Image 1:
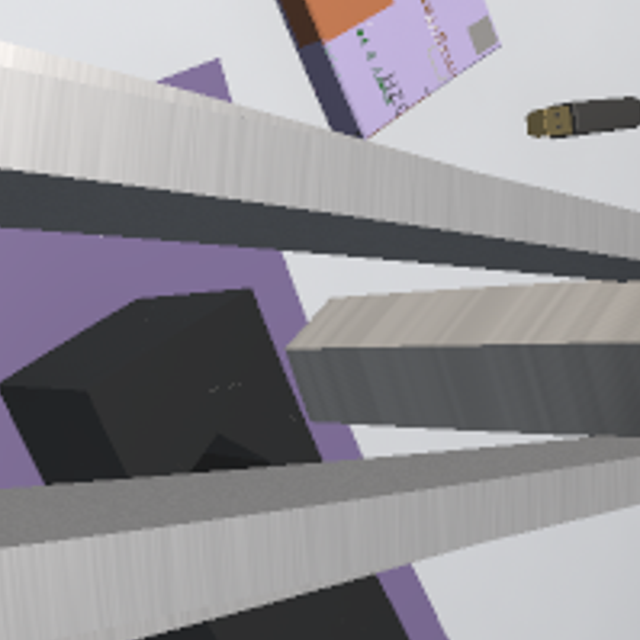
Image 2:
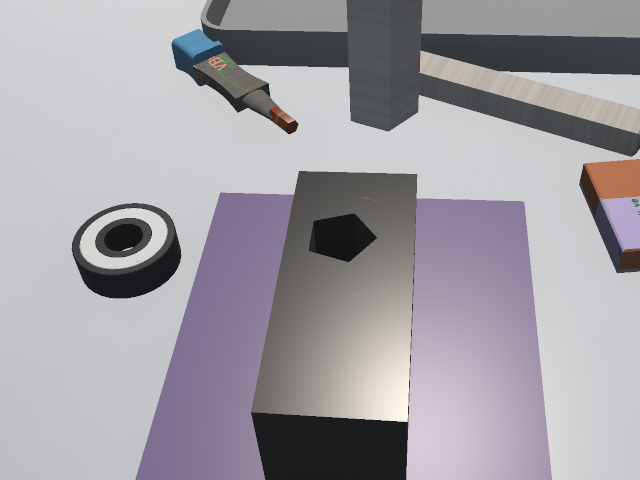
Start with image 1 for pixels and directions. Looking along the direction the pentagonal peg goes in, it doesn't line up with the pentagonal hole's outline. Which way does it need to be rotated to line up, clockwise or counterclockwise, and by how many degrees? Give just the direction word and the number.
counterclockwise 4
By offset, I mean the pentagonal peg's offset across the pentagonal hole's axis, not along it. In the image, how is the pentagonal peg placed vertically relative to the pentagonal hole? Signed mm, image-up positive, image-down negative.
+20.9 mm
